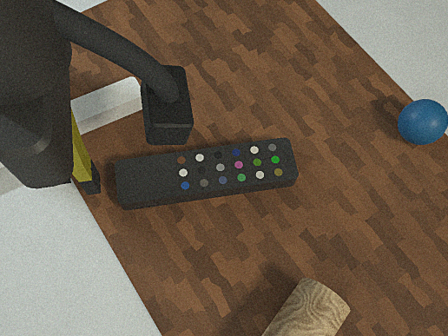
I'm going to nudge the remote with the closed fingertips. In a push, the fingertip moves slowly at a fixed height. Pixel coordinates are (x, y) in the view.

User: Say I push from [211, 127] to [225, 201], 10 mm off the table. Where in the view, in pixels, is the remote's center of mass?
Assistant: [206, 173]

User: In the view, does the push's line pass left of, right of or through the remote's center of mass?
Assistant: Right of it

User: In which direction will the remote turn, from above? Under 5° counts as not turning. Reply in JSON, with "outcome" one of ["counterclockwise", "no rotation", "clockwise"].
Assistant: {"outcome": "clockwise"}
